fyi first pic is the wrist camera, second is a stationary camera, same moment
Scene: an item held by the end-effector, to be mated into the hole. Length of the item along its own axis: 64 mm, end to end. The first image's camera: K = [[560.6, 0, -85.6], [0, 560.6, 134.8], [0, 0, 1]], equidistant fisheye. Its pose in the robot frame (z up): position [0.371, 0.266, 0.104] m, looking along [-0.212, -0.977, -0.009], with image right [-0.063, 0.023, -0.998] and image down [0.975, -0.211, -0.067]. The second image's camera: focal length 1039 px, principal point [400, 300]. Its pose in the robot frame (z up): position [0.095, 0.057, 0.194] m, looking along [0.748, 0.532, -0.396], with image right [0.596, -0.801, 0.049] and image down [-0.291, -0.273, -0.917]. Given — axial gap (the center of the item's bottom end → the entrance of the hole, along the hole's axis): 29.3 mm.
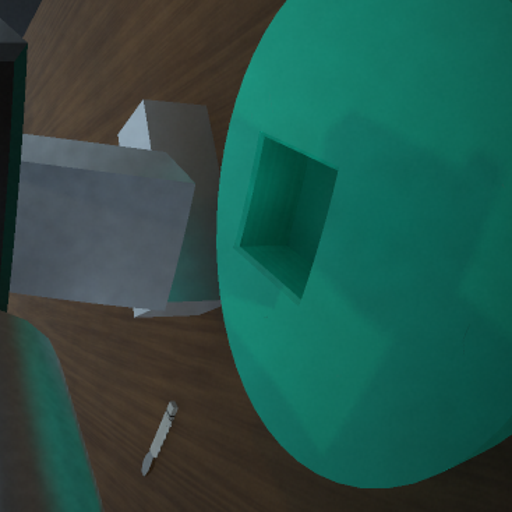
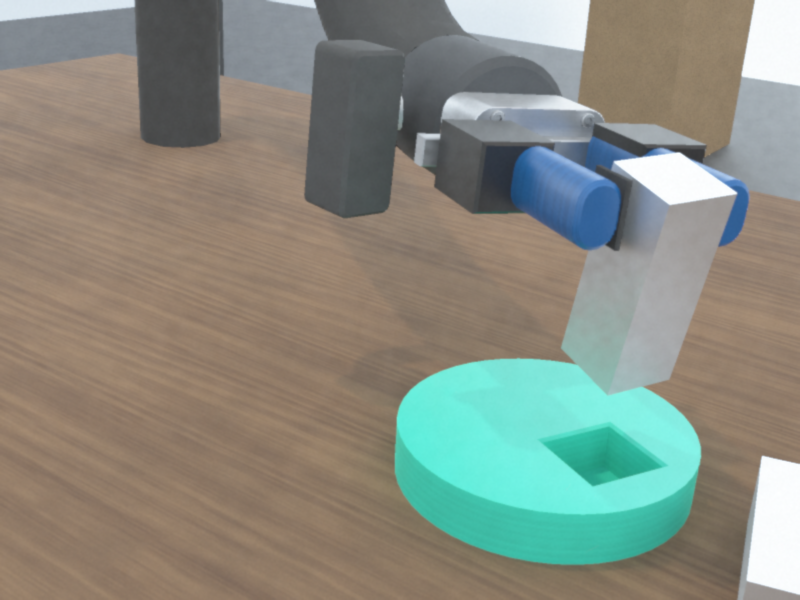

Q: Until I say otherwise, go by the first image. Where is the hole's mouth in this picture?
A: [280, 213]
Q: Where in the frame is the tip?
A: [166, 226]
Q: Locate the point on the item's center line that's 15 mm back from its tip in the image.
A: [91, 217]
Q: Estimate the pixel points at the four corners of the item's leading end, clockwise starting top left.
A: [165, 152], [195, 183], [164, 310], [144, 258]
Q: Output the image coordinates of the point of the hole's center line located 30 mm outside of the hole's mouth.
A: [160, 210]
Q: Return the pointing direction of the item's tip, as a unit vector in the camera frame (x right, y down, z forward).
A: [0.97, 0.13, -0.19]
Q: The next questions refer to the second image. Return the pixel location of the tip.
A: [614, 363]
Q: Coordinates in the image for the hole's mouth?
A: [601, 452]
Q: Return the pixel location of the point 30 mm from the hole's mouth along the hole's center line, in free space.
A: [614, 366]
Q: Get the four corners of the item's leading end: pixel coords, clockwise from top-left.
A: [560, 348], [621, 334], [669, 379], [607, 395]
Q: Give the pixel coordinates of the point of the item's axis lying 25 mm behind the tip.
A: [636, 296]
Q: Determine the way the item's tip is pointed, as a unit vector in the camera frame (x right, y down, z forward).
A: [-0.14, 0.82, 0.56]
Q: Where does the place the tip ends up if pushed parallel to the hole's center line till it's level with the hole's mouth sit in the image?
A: [602, 446]
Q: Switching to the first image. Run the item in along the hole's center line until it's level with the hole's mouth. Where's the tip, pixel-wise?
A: [284, 227]
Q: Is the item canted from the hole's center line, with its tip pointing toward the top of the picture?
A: No
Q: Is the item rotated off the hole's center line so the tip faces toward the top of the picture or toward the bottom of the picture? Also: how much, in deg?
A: 5° down
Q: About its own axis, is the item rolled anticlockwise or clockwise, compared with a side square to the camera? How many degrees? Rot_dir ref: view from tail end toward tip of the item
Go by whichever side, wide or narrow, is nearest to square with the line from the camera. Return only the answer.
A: 18° clockwise
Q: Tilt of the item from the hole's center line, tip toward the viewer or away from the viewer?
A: Toward
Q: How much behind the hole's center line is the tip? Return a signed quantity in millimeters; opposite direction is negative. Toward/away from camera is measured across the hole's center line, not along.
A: -1.6
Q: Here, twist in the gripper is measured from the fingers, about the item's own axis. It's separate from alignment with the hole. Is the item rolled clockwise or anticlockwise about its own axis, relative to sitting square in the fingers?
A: Anticlockwise
